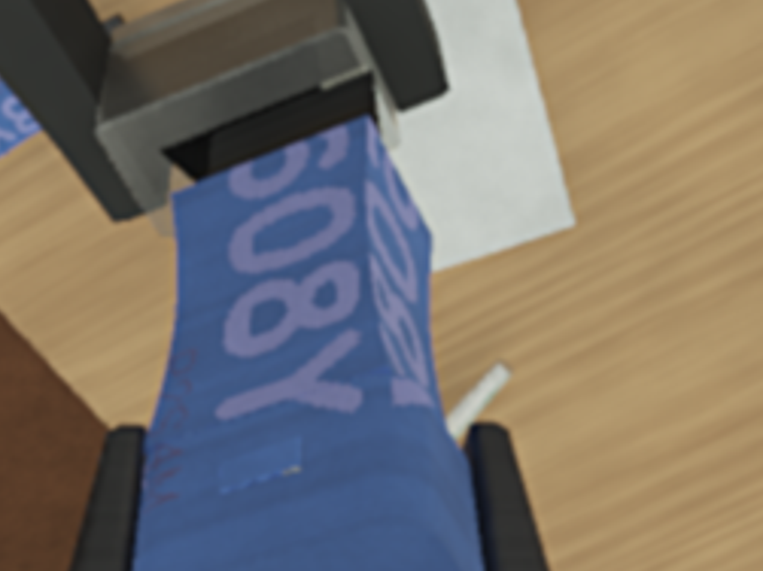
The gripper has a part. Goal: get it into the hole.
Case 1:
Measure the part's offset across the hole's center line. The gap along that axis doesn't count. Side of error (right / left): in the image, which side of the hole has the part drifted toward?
Right

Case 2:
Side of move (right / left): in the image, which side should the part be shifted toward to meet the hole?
Left

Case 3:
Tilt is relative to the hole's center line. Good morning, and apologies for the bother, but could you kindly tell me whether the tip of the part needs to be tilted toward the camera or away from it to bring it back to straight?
Away

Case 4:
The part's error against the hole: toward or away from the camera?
Toward

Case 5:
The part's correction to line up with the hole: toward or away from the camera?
Away

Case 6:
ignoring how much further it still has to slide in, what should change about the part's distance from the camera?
make it farther
